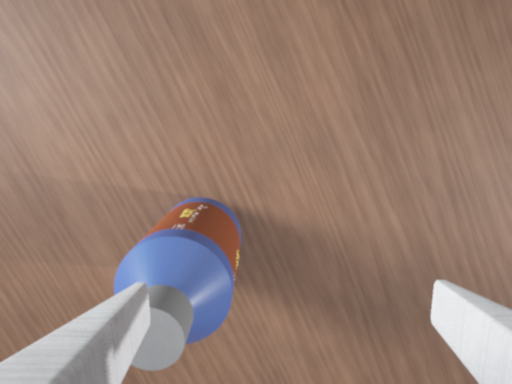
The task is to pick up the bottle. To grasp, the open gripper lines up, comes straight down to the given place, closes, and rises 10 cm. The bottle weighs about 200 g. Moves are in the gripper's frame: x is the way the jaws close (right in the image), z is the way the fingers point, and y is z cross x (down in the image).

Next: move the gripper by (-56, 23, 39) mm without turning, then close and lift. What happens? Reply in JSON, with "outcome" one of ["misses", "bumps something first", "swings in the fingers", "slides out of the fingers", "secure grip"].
{"outcome": "secure grip"}

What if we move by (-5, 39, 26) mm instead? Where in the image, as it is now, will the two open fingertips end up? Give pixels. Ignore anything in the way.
(164, 352) and (383, 350)
